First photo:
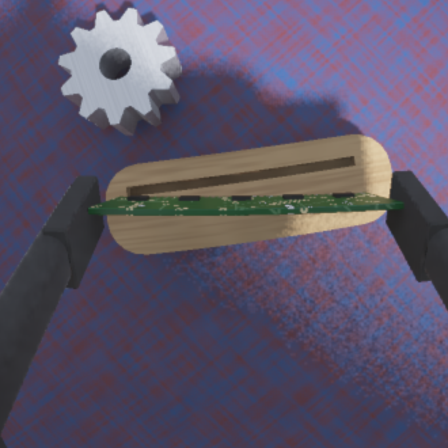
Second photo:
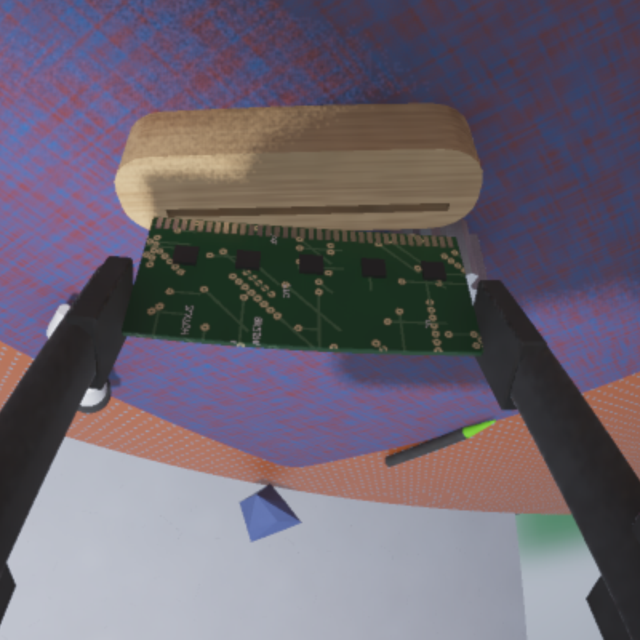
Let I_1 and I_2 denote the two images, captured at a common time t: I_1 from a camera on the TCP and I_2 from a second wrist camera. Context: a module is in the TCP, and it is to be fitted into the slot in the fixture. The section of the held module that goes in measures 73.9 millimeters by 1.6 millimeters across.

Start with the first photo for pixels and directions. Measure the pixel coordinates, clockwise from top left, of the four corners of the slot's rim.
[126, 187], [353, 155], [355, 165], [127, 196]

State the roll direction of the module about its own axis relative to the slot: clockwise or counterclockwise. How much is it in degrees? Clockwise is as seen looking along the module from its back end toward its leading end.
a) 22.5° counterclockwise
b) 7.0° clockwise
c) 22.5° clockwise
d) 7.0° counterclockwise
b

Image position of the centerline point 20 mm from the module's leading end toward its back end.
[245, 205]

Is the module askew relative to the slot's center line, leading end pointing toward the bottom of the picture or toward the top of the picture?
up

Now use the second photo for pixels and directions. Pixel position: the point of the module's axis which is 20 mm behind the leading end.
[306, 293]

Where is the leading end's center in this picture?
[306, 229]

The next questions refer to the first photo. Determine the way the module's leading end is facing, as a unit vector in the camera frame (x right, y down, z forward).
[0.00, 0.09, 1.00]

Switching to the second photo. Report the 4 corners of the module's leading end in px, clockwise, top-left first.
[159, 216], [450, 236], [448, 240], [160, 221]

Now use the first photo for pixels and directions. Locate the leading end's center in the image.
[244, 198]

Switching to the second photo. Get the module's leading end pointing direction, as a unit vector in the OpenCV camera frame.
[0.03, -0.64, 0.77]

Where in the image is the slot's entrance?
[307, 210]

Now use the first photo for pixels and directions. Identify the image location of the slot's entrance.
[241, 177]

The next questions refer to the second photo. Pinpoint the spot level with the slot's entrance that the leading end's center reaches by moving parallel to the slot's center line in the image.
[306, 191]

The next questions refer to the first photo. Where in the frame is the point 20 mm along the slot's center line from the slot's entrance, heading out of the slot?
[241, 171]

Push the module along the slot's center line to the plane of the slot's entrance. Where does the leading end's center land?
[243, 200]

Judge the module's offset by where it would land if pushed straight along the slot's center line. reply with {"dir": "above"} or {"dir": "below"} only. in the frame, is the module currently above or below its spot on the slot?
{"dir": "below"}

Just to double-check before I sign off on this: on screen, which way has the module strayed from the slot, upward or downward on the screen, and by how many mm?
Downward, 7 mm

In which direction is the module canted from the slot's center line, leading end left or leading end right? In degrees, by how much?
1.0° left

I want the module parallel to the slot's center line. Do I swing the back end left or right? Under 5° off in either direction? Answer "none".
none

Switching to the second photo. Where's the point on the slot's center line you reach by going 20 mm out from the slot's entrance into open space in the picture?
[307, 273]

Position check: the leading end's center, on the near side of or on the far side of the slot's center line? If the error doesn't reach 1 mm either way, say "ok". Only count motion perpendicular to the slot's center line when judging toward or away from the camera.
near side

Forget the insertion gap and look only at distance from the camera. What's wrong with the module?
Too close to the camera.

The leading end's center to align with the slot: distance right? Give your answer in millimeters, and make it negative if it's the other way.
0

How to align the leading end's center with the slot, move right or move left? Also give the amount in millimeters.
0 mm
